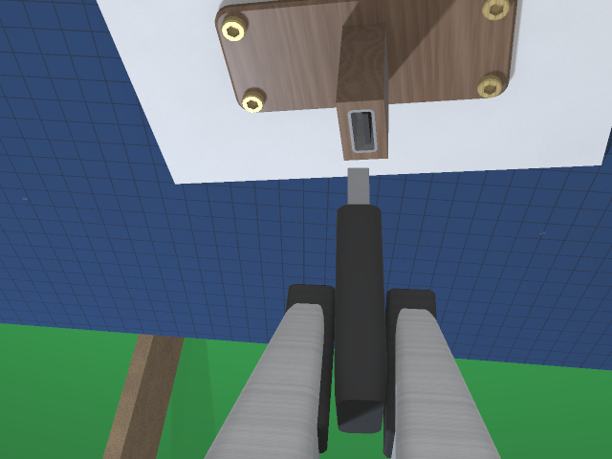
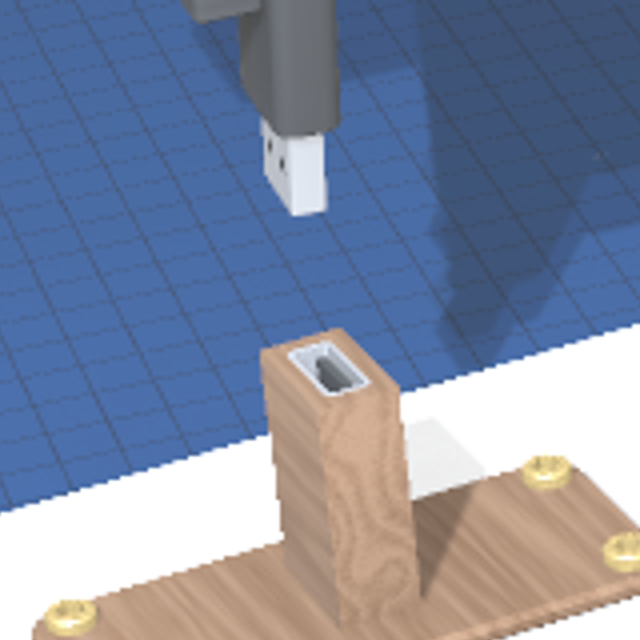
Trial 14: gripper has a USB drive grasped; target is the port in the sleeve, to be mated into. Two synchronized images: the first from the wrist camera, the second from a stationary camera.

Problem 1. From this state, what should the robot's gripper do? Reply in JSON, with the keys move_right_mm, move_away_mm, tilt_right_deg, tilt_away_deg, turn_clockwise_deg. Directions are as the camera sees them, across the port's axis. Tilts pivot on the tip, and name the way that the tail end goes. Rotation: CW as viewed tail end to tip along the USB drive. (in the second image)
{"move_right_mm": 1.7, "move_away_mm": -4.3, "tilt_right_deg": -3, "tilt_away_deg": 2, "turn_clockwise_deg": -6}
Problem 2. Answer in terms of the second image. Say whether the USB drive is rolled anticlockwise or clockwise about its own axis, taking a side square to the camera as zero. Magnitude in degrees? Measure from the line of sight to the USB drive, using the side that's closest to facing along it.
anticlockwise, 16°
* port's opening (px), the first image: [362, 131]
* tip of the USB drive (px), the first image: [357, 185]
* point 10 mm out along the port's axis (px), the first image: [361, 160]
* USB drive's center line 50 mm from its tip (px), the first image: [360, 406]
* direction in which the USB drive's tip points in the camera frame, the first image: [0.04, -0.80, 0.60]
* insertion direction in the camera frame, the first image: [0.09, -0.76, 0.64]
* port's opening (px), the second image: [328, 368]
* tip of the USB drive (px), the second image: [295, 192]
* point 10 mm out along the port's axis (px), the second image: [320, 298]
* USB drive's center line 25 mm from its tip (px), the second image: [286, 10]
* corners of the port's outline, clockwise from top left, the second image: [291, 354], [327, 343], [366, 383], [330, 394]
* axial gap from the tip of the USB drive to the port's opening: 22.8 mm
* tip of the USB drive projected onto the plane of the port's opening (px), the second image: [313, 354]
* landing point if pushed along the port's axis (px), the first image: [361, 117]
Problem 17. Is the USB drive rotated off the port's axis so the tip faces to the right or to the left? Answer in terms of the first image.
left
